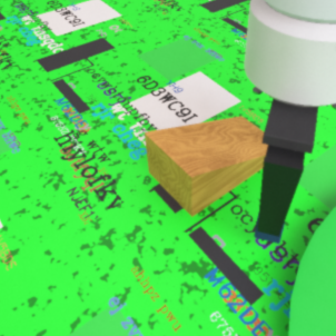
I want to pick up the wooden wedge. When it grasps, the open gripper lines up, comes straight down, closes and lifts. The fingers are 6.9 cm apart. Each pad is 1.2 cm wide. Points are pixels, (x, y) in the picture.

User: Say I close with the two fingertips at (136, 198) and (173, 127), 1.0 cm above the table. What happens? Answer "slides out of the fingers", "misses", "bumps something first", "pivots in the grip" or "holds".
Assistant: slides out of the fingers
